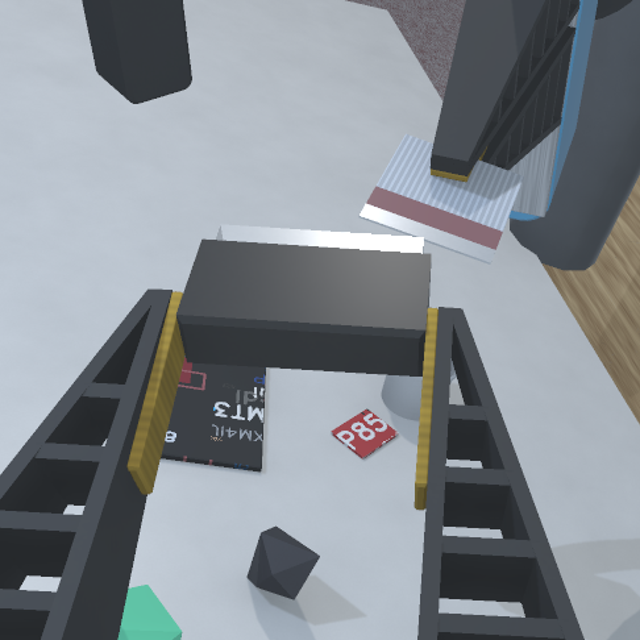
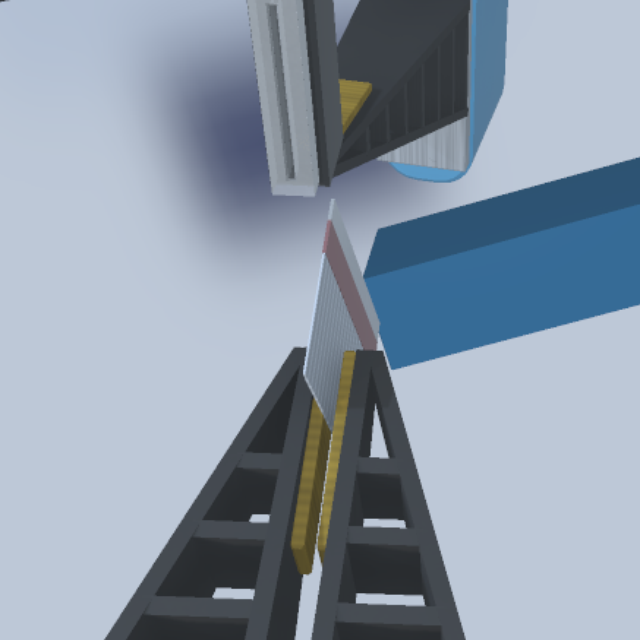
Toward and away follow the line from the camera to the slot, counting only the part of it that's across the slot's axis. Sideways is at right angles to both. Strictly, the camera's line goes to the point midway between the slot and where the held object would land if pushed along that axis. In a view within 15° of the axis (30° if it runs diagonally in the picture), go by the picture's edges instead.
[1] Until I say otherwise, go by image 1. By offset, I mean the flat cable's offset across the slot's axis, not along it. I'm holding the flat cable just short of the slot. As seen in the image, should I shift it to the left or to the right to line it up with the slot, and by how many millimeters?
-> To the left, 17.3 mm
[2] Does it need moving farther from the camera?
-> No.
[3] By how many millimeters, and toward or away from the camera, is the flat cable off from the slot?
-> 10.5 mm away from the camera.
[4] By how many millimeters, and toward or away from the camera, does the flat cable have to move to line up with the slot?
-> 10.5 mm toward the camera.
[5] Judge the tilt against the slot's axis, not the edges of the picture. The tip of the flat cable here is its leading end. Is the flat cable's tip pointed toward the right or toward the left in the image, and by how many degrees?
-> Toward the left, 13°
